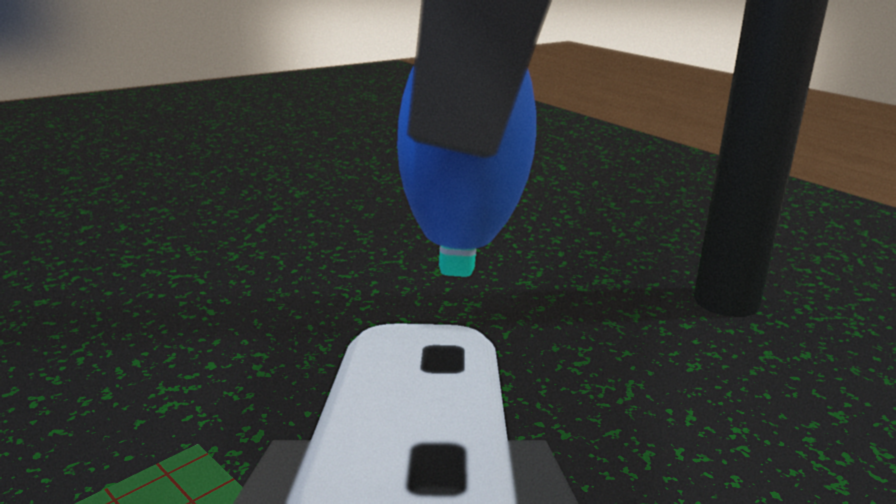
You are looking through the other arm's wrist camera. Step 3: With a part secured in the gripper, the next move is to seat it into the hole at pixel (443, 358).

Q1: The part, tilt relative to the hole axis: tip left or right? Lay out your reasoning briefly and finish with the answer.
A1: Tip at (456, 264)
20 mm back along its center line: (464, 156)
If it were straight, that would be at (458, 152)
The difference has a component of 6.3 px right
At about 5.84 px/mm, that's 6.3 / 5.84 = 1.1 mm
Its back end leans asin(1.1 / 20) = 3° that way, so its tip points left
Answer: left
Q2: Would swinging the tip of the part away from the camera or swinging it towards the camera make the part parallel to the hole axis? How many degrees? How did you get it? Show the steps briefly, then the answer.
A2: If it were straight, the part would be seen about 75° from end-on
It's seen about 66° from end-on
Its back end leans 75 - 66 = 9° towards the camera, so its tip points away from the camera
Answer: towards, 9 degrees
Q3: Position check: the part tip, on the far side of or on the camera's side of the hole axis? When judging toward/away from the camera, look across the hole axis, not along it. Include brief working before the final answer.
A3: Tip at (456, 264), hole at (443, 358)
Gap along the axis ≈ 11.9 mm
Pushed straight in, it lands at (455, 326)
Its miss has a component of 31.8 px away from the camera
Scale that way ≈ 2.07 px/mm
Offset = 31.8 / 2.07 = 15.4 mm
Answer: far side
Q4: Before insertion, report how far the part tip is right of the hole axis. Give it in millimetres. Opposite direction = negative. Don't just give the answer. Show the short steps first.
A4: Tip at (456, 264), hole at (443, 358)
Gap along the axis ≈ 11.9 mm
Pushed straight in, it lands at (455, 326)
Its miss has a component of 11.5 px right
Scale that way ≈ 5.76 px/mm
Offset = 11.5 / 5.76 = 2.0 mm
Answer: +2.0
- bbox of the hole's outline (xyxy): [419, 344, 465, 374]
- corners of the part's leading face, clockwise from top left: (442, 252), (470, 254), (471, 276), (440, 274)
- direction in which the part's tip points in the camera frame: [-0.07, 0.92, 0.39]
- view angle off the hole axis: 68 degrees
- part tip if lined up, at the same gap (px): (444, 288)
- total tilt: 9 degrees
